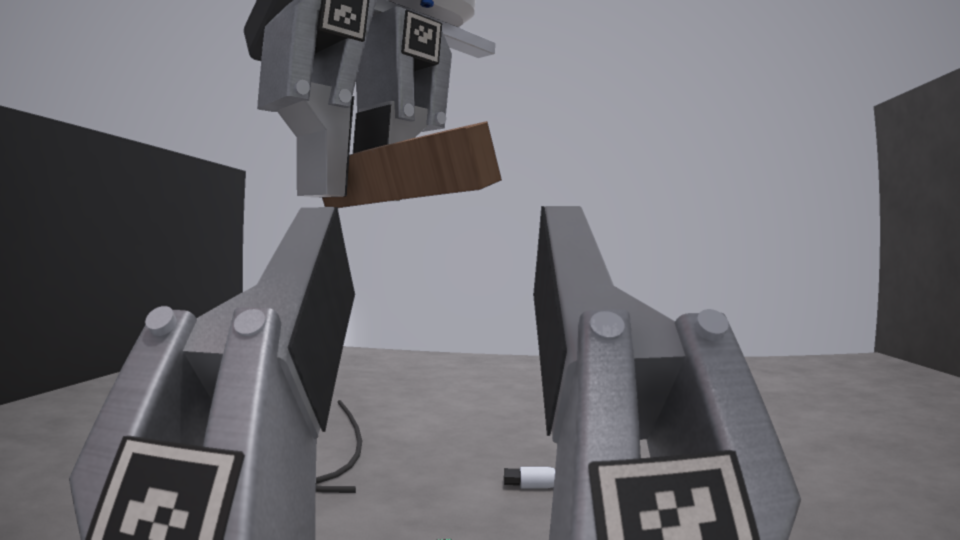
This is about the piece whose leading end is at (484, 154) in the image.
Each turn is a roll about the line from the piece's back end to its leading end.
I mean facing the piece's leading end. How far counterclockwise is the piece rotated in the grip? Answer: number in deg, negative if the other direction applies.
22
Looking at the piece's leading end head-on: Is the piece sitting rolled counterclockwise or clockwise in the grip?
counterclockwise
